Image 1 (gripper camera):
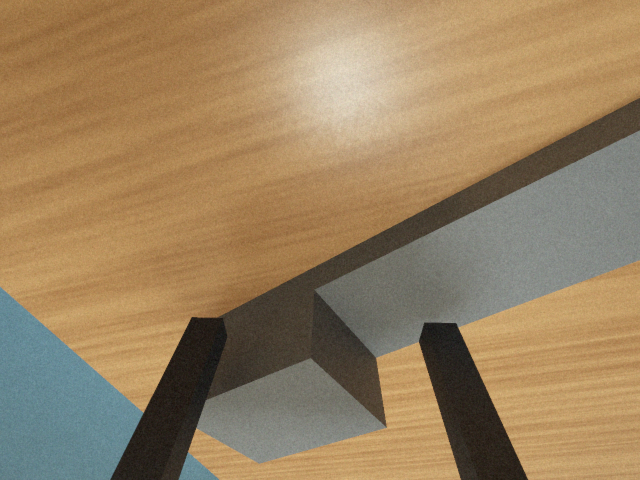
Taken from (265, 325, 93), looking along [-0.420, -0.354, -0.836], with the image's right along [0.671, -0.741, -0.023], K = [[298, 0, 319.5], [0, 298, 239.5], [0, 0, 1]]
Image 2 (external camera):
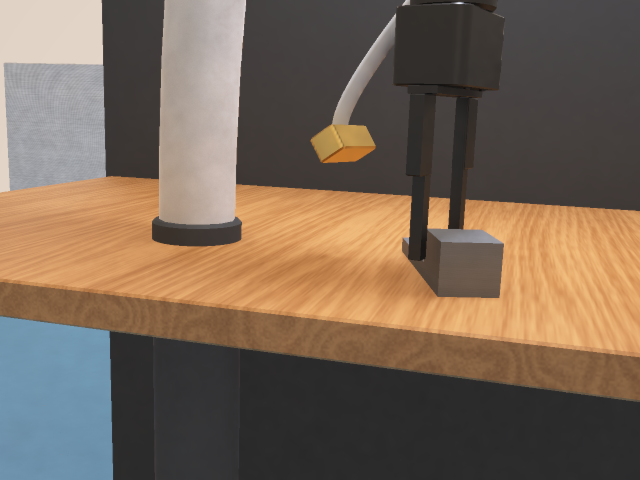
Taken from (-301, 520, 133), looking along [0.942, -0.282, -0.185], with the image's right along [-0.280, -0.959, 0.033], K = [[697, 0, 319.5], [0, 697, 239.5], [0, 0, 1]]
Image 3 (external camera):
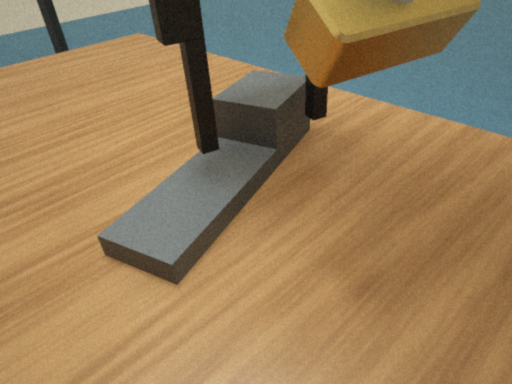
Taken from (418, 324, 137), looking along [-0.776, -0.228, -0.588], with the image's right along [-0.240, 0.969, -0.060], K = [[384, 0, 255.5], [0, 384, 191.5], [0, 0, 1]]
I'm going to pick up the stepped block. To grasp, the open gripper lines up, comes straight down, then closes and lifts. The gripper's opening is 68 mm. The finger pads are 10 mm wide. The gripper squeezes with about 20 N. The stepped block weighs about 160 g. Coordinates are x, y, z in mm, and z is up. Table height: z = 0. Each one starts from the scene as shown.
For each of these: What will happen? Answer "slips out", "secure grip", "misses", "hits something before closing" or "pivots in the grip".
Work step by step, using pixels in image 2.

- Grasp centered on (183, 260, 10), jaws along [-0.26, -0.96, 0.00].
Open fingertips: (414, 271) and (500, 273)
Their height above the table: 10 mm
Way in: clear.
The fingers overlap it by 31 mm from their tips.
Width at the pads: 46 mm
Once gripped, the pads press on it head-on.
Weight: about 160 g
Center of mass: (451, 259), 23 mm horizontally from the middle of where it's gripped
The pads can hold that.
Answer: secure grip

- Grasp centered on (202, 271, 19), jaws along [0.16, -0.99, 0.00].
Open fingertips: (399, 258) and (469, 253)
Their height above the table: 19 mm
Way in: clear.
The fingers overlap it by 22 mm from their tips.
They meet a corner or a slope.
That's too steep for friction to hold.
Answer: slips out

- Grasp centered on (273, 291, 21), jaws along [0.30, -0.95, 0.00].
Open fingertips: (350, 241) and (409, 235)
Their height above the table: 21 mm
Way in: clear.
Between the pads: nothing. They close 7 mm short of it.
Answer: misses

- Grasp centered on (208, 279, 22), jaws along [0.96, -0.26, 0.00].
Open fingertips: (417, 244) and (430, 261)
Their height above the table: 22 mm
Way in: a finger hits the stepped block at (438, 236).
Answer: hits something before closing

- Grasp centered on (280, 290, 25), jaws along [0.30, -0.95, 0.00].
Open fingertips: (348, 235) and (407, 230)
Their height above the table: 25 mm
Way in: clear.
Between the pads: nothing. They close 11 mm short of it.
Answer: misses
